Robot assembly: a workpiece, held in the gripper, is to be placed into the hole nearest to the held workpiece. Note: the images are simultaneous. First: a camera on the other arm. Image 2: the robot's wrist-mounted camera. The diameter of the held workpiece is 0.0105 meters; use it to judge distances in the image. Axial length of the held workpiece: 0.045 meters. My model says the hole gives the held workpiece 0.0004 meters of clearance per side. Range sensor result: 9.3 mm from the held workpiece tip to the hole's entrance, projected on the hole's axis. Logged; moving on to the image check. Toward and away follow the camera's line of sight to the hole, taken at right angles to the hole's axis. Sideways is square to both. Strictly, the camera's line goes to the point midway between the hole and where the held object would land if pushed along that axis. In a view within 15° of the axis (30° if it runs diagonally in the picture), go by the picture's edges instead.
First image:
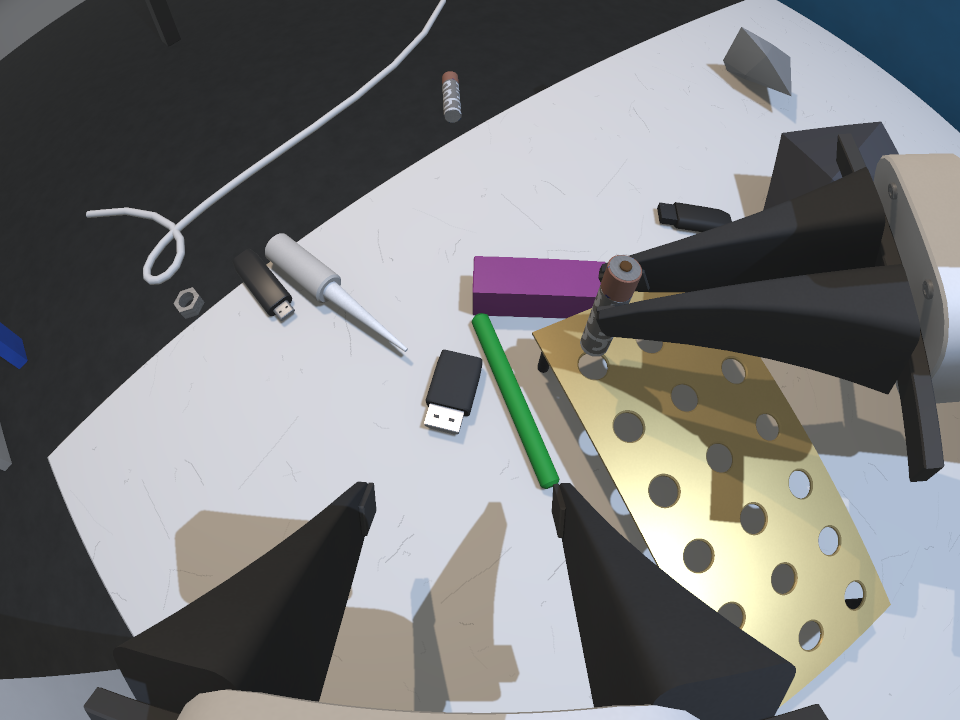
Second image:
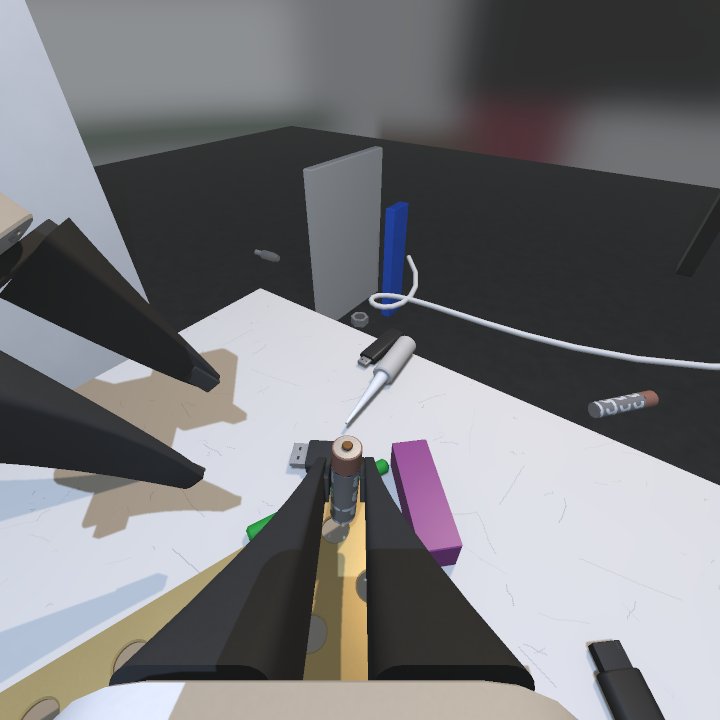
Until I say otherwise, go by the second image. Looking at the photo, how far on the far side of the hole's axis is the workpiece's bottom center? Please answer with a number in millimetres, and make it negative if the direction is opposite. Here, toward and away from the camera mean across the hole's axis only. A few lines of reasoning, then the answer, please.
The second image: bottom at (342, 512), hole at (335, 528)
The first image: bottom at (594, 344), hole at (593, 365)
Let g be the gap along the axis, d the offset away from the second image's camera, and s the offset to the right in the second image
s ≈ 3.7 mm
In the second image it looks 5.6 mm out along the axis: 0.44 g + 0.9 d - 0.02 s = 5.6
In the first image it looks 6.6 mm out along the axis: 0.47 g - 0.39 d + 0.79 s = 6.6
Solving: g = 9.3 mm, d = 1.8 mm
=> 1.8
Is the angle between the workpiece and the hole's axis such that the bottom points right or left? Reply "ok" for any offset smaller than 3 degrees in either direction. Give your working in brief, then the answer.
Bottom at (342, 512)
30 mm back along its center line: (345, 470)
If it were straight, that would be at (340, 470)
The difference has a component of 5.2 px right
At about 2.76 px/mm, that's 5.2 / 2.76 = 1.9 mm
Its top leans asin(1.9 / 30) = 4° that way, so its bottom points left
=> Left
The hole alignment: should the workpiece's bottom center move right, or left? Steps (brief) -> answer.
Bottom at (342, 512), hole at (335, 528)
Gap along the axis ≈ 9.3 mm
Pushed straight in, it lands at (343, 523)
Its miss has a component of 8.8 px right
Scale that way ≈ 2.35 px/mm
Offset = 8.8 / 2.35 = 3.7 mm
=> Left
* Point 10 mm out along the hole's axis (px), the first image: (599, 353)
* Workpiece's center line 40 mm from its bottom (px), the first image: (622, 276)
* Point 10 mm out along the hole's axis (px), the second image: (334, 516)
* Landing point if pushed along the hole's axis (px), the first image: (588, 355)
